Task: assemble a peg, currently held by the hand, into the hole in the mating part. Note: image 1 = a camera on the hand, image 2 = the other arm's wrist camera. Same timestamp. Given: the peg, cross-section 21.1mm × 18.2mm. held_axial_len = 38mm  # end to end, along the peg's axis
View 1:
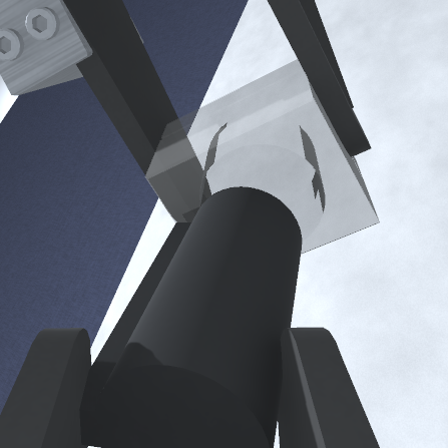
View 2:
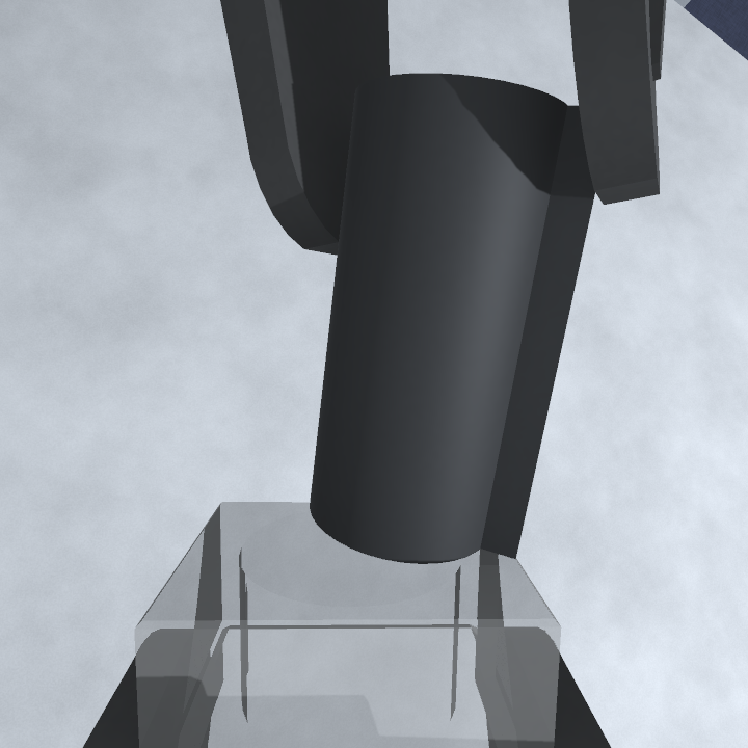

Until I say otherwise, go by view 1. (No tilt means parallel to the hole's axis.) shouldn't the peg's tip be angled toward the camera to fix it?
yes

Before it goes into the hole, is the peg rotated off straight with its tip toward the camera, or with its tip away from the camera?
It's rotated with its tip away from the camera.

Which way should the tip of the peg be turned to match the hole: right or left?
Left

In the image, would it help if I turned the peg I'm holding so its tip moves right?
No

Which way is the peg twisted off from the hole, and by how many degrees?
Clockwise, 22°

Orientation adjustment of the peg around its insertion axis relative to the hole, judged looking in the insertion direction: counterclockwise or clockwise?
counterclockwise

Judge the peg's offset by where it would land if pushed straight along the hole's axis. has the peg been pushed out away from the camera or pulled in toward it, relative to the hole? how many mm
pushed out away from the camera, 6 mm

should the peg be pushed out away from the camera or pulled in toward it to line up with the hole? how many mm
pulled in toward the camera, 6 mm
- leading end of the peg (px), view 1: (246, 236)
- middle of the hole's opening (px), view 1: (261, 200)
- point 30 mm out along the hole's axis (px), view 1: (263, 342)
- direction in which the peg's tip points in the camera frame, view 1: [0.25, -0.27, 0.93]
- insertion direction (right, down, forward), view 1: [0.09, -0.33, 0.94]
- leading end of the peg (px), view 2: (399, 511)
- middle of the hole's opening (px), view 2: (351, 547)
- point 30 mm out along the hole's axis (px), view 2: (354, 222)
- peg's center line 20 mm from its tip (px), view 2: (429, 317)
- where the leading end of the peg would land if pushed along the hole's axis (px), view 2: (398, 531)
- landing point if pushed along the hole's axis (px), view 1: (246, 229)

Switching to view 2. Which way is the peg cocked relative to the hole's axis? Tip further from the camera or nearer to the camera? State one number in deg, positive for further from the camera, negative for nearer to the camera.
+7

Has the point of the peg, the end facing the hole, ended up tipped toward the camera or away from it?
Away from it
